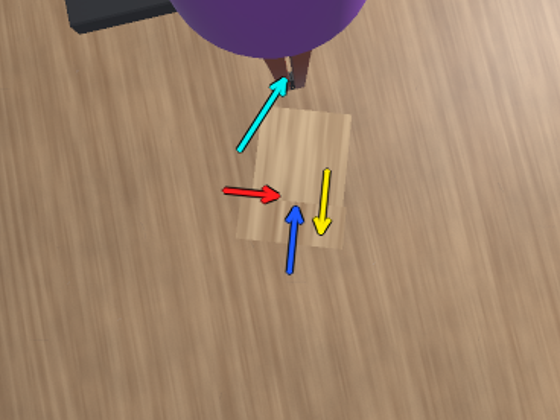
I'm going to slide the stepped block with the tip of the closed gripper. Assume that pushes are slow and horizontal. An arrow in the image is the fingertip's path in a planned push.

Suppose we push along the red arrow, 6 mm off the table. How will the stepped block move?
It slides along with almost no turn.
